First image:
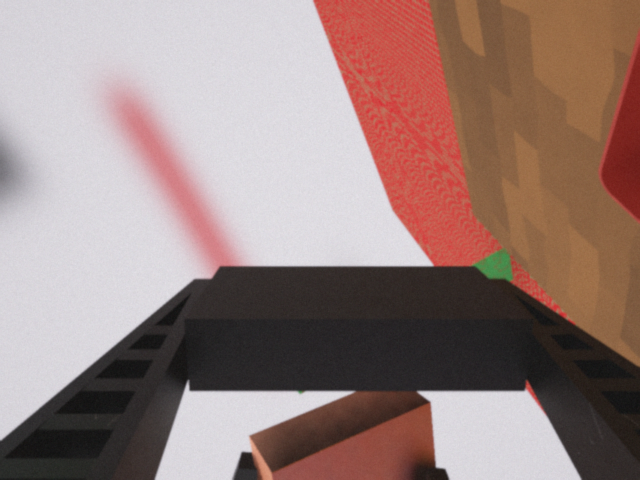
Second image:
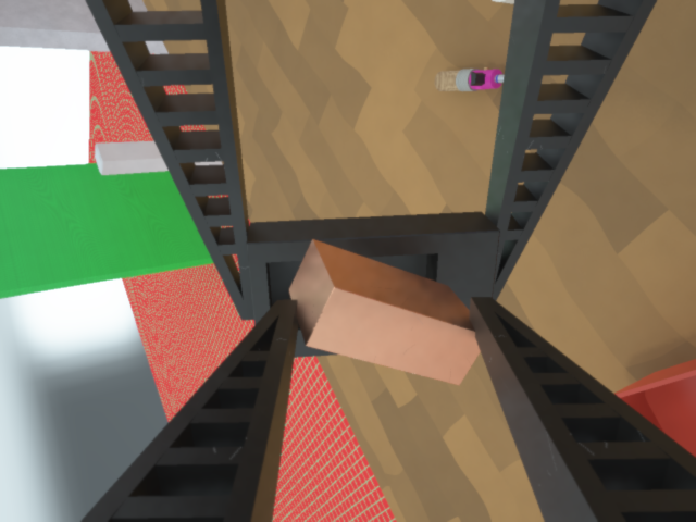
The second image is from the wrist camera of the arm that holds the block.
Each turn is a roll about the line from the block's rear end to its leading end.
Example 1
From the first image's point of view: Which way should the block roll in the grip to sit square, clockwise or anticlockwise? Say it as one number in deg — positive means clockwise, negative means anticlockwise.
27
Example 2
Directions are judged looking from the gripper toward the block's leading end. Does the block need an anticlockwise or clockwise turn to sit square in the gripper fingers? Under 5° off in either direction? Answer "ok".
anticlockwise
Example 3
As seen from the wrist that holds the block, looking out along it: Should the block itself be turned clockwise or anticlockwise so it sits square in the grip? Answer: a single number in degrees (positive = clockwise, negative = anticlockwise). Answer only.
-27
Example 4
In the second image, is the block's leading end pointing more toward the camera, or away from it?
away
